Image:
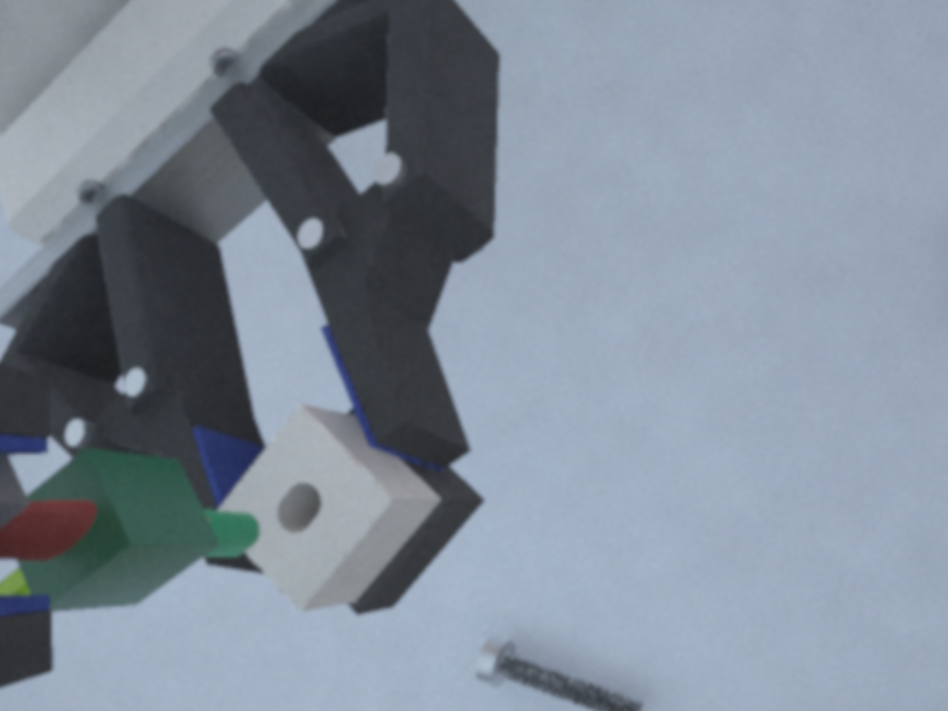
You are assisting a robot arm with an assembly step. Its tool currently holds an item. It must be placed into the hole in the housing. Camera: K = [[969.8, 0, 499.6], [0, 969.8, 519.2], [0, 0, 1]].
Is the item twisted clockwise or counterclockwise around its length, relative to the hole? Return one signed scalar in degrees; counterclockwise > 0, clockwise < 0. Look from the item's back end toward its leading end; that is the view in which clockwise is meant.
-16
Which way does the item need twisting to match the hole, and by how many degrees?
Counterclockwise, 16°
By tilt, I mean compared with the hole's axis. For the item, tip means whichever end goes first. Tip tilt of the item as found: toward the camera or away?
As found, the tip is tilted 2° toward the camera.
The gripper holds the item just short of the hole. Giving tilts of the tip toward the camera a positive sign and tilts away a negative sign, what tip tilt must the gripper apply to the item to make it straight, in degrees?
-2°
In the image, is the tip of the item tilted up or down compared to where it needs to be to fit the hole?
down
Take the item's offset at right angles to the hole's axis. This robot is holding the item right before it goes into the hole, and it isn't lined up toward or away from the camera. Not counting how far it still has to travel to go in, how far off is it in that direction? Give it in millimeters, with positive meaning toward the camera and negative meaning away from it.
-2.6 mm
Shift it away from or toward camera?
Toward
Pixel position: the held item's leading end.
x=240, y=534
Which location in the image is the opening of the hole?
x=299, y=507
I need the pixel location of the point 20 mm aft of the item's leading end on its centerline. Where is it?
x=128, y=532
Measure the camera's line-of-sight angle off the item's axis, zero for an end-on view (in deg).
36
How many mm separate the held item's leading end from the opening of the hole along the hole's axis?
10.0 mm
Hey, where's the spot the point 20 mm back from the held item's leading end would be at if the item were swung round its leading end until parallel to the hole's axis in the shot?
x=134, y=538
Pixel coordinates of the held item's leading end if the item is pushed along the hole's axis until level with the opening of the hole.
x=282, y=533
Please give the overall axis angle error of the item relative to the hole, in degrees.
3
